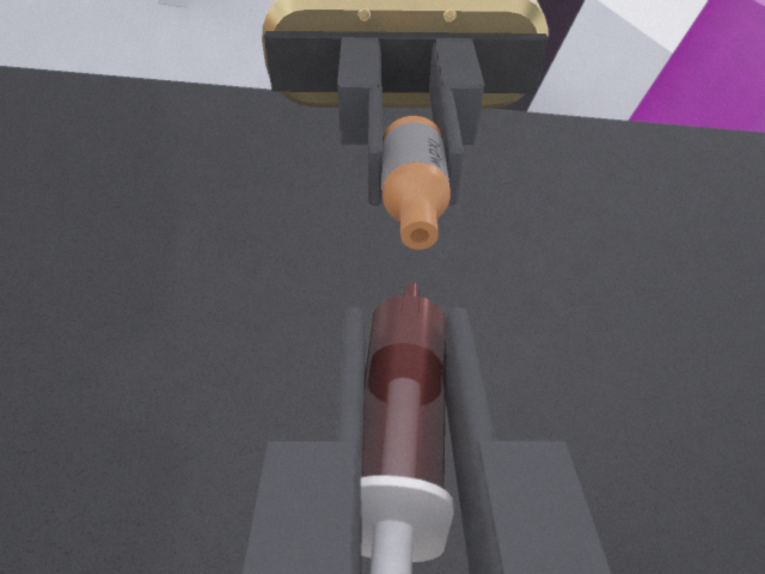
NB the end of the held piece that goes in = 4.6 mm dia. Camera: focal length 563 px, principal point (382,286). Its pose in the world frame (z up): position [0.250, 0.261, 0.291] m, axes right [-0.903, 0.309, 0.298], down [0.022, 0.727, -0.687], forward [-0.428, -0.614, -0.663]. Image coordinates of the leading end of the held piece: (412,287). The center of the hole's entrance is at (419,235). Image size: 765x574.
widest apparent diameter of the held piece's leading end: 14 px
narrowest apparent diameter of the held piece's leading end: 10 px
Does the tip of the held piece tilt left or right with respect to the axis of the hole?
right
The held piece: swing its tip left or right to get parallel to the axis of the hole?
left
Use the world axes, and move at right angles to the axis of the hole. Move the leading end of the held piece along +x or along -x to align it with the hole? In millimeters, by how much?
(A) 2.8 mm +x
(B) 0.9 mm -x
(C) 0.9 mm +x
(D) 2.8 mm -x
D
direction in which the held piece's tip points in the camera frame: [0.09, -0.72, 0.69]
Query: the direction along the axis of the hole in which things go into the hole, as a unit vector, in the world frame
[-0.30, -0.95, 0.05]
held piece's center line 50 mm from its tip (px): (398,469)
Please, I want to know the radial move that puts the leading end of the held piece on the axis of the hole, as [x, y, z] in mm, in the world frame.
[-2.8, 0.9, 0.9]
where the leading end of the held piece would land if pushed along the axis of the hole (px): (408,235)
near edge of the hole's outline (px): (419,228)
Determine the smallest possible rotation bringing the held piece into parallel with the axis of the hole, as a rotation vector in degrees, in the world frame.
[1, 0, 6]
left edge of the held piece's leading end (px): (404,287)
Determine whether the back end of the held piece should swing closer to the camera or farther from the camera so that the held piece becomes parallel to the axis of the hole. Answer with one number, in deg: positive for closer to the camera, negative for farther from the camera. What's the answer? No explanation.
-1
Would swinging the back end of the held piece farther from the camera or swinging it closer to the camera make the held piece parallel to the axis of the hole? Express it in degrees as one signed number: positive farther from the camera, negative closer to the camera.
1
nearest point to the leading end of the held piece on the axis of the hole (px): (423,287)
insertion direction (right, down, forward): [-0.01, -0.73, 0.68]
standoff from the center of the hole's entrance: 20.1 mm
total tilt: 6°
